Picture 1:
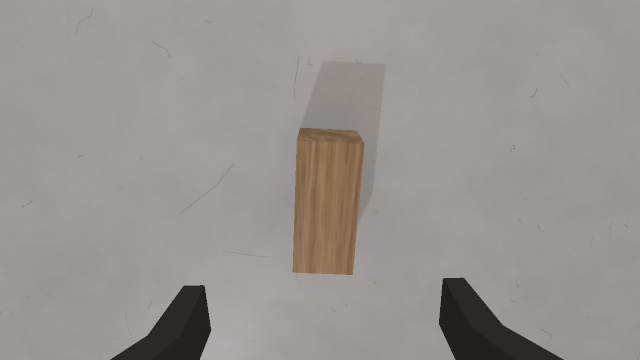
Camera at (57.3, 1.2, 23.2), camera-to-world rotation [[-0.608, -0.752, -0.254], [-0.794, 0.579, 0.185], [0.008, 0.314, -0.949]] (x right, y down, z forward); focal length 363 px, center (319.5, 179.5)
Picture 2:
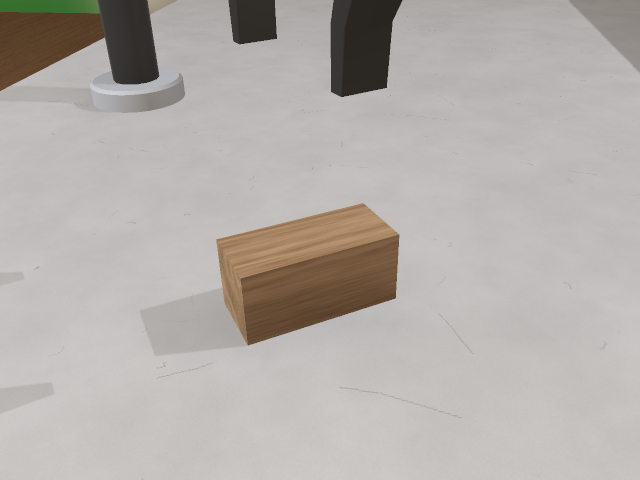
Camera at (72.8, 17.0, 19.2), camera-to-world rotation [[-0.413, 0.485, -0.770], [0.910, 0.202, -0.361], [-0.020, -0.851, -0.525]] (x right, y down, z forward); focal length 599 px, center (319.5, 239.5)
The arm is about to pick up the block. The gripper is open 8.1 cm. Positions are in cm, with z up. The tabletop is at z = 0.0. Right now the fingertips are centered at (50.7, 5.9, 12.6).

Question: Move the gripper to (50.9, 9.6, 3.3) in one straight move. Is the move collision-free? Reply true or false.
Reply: false

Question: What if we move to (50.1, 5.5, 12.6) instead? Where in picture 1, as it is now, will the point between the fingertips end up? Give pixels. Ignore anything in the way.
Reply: (343, 310)

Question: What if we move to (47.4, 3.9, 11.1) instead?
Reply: (412, 311)
